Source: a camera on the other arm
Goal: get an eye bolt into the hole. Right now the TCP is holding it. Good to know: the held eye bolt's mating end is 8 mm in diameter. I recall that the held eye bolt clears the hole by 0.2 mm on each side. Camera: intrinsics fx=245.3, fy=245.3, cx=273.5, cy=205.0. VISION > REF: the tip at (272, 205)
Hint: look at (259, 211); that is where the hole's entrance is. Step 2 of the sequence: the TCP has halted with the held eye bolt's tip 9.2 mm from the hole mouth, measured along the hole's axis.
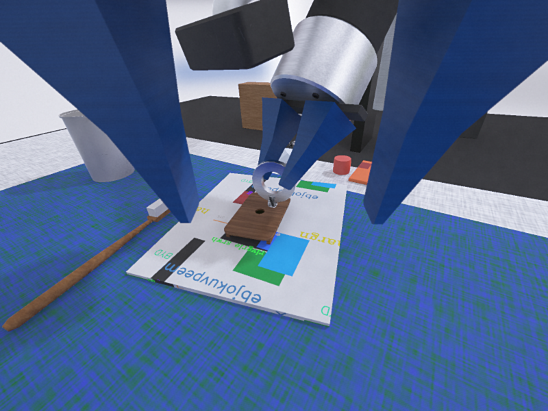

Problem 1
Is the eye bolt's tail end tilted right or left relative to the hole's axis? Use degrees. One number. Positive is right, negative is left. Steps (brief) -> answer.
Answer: Tip at (272, 205)
30 mm back along its center line: (274, 173)
If it were straight, that would be at (270, 173)
The difference has a component of 3.5 px right
At about 1.26 px/mm, that's 3.5 / 1.26 = 2.8 mm
Its tail end leans asin(2.8 / 30) = 5° that way, so its tip points left
=> 5
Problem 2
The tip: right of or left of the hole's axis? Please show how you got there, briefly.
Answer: Tip at (272, 205), hole at (259, 211)
Gap along the axis ≈ 9.2 mm
Pushed straight in, it lands at (272, 214)
Its miss has a component of 12.6 px right
Scale that way ≈ 1.13 px/mm
Offset = 12.6 / 1.13 = 11.2 mm
=> right
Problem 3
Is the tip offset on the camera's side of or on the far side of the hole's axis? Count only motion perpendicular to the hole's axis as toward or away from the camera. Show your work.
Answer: Tip at (272, 205), hole at (259, 211)
Gap along the axis ≈ 9.2 mm
Pushed straight in, it lands at (272, 214)
Its miss has a component of 3.7 px towards the camera
Scale that way ≈ 0.63 px/mm
Offset = 3.7 / 0.63 = 5.9 mm
=> camera's side
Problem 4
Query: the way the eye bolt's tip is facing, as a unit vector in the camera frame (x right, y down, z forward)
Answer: [-0.06, 0.83, 0.55]
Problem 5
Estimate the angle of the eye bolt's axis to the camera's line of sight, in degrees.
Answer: 57 degrees
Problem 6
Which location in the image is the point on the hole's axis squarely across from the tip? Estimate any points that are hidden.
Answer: (259, 202)
